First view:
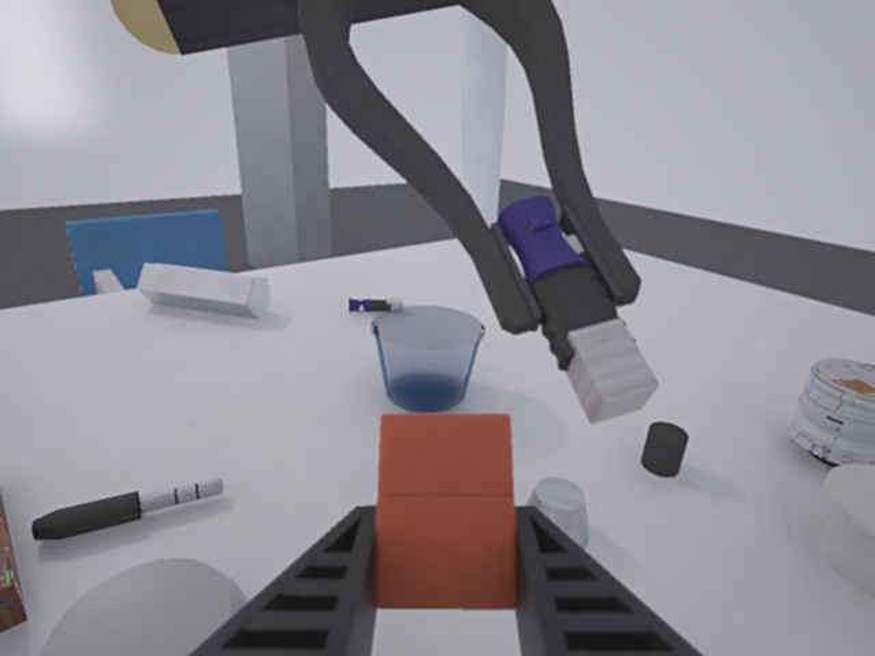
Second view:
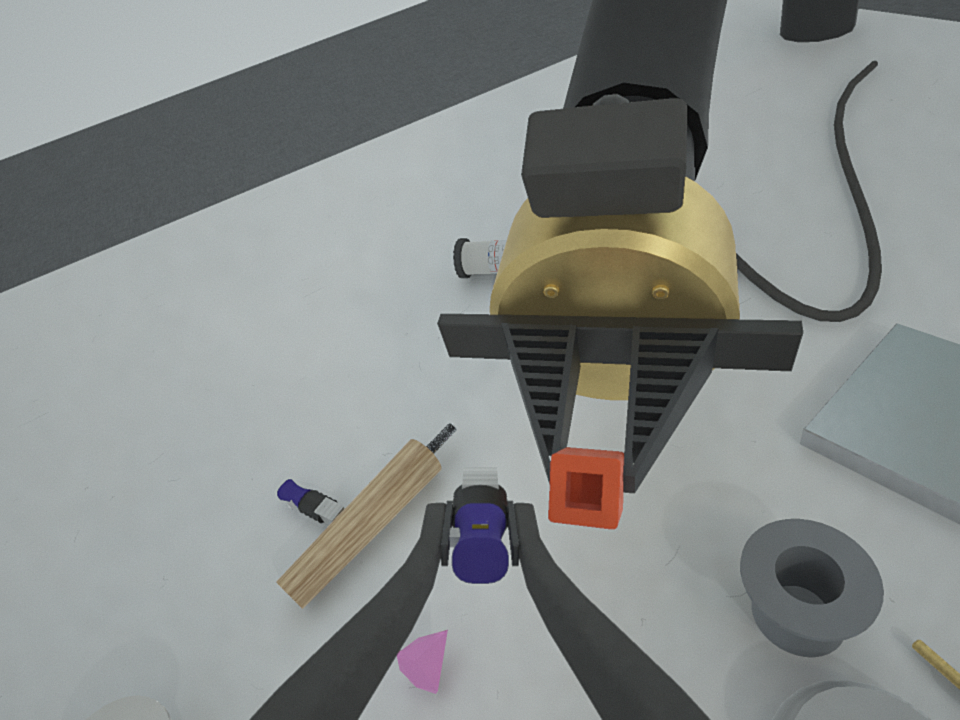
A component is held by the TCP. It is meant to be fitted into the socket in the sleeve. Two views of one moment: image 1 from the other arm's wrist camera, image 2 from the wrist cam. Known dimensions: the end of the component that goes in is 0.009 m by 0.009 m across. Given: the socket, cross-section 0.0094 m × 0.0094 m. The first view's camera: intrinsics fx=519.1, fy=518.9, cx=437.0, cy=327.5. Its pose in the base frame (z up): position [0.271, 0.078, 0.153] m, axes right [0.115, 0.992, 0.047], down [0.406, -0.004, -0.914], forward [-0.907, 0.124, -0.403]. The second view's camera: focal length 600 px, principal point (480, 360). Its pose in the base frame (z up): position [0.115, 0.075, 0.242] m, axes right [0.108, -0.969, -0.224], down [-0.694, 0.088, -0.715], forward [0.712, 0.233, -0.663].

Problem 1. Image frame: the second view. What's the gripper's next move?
Swing the component's tail end 16 degrees to the left and 14 degrees toward the top of the picture, pivoting on its leading end. Move the component 27.4 mm to the right and 1.6 mm toward the bottom of the picture. Then slide it straight in.
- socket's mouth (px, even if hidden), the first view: (445, 421)
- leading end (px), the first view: (624, 406)
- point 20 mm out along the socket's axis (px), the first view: (445, 299)
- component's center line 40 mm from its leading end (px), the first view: (527, 222)
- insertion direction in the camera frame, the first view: [0.00, 0.95, -0.31]
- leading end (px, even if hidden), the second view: (480, 482)
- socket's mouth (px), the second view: (583, 491)
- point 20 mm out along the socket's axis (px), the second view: (573, 503)
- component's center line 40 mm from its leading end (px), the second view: (480, 557)
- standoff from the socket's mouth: 2.4 mm
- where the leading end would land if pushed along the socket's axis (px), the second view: (482, 481)
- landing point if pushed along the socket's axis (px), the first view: (625, 422)
